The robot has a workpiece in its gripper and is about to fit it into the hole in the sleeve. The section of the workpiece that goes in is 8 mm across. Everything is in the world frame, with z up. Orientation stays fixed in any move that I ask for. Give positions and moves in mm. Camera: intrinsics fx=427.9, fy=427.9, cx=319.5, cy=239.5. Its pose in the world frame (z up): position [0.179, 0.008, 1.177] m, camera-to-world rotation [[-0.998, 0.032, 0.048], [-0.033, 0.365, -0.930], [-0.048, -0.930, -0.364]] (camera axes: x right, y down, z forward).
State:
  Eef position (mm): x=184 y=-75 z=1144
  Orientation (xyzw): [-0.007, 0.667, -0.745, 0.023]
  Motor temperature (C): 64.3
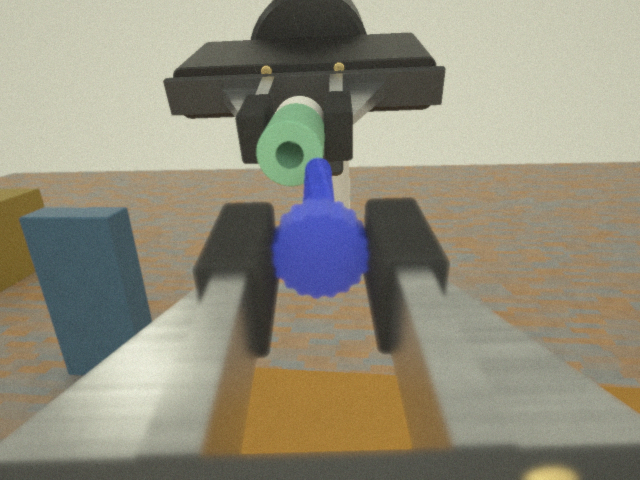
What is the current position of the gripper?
x=184 y=-75 z=1144
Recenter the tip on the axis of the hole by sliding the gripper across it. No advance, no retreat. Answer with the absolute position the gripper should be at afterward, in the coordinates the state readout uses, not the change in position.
x=193 y=-75 z=1146
